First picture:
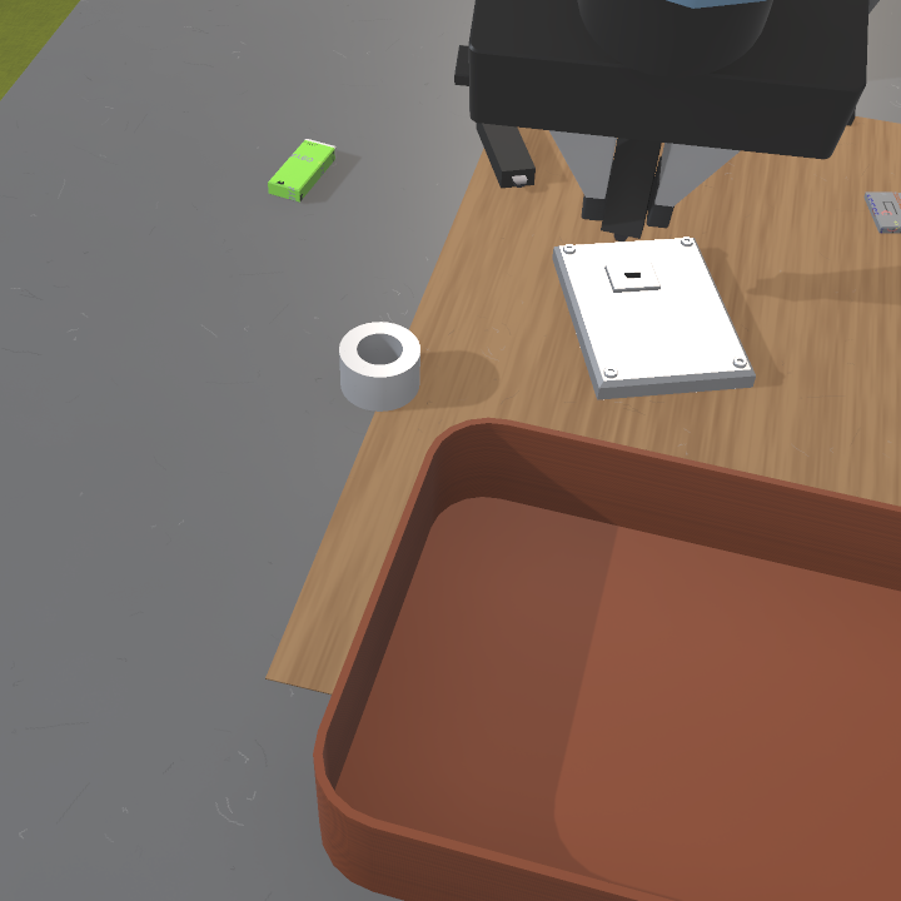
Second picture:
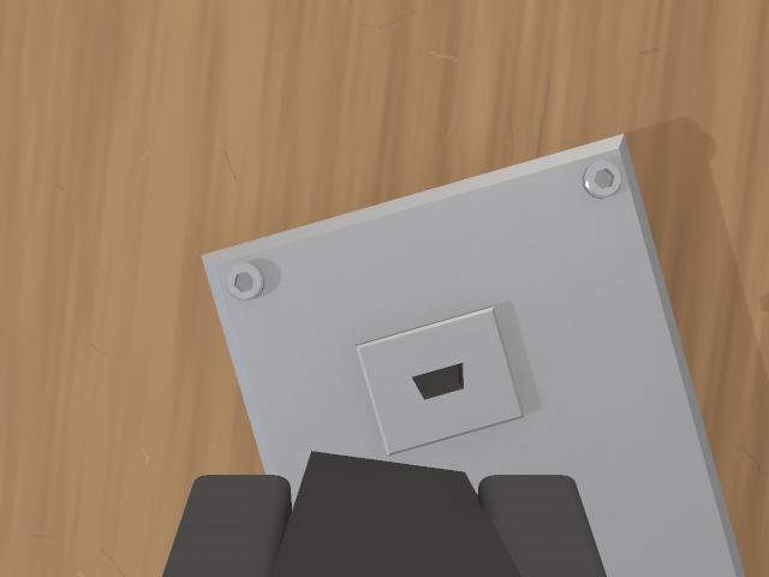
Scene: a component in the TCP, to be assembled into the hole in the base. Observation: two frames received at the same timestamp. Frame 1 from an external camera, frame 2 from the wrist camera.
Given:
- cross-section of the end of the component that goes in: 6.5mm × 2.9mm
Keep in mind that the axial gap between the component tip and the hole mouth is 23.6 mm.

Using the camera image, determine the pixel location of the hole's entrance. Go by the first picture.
[632, 275]
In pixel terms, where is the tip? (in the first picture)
[620, 240]
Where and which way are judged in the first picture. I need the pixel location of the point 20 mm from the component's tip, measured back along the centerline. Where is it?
[628, 198]
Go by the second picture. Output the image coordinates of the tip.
[380, 491]
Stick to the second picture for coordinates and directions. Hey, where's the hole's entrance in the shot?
[440, 382]
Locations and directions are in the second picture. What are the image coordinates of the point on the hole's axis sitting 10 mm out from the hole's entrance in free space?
[446, 394]
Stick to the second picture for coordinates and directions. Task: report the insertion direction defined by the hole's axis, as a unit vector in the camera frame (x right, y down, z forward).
[0.00, -0.04, 1.00]
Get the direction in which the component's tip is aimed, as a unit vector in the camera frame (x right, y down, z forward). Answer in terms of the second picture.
[-0.03, 0.00, 1.00]
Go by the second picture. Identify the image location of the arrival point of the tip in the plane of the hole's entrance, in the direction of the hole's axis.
[381, 441]
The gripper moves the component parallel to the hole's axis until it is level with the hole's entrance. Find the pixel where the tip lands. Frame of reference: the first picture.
[612, 285]
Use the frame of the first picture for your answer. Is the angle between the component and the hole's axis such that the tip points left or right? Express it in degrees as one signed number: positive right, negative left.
-1
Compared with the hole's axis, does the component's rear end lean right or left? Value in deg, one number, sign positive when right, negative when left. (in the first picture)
1
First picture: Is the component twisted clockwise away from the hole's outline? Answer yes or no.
Yes
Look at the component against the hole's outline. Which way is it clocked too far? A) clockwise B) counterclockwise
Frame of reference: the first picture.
A
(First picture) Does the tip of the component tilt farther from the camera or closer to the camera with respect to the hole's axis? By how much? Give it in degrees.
2° closer
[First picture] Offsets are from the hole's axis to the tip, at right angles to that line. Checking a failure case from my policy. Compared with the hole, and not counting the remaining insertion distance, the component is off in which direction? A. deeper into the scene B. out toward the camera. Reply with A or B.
B
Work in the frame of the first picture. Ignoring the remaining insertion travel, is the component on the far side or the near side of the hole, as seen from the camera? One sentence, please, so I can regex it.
It is on the near side.
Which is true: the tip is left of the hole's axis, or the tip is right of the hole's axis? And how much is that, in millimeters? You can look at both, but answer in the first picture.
7.7 mm left
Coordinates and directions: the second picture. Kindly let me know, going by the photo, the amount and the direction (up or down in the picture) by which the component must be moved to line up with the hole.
Up, 8.4 mm
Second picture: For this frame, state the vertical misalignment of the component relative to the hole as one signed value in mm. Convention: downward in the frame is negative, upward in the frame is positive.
-8.4 mm
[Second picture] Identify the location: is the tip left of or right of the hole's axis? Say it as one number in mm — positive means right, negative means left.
-8.4
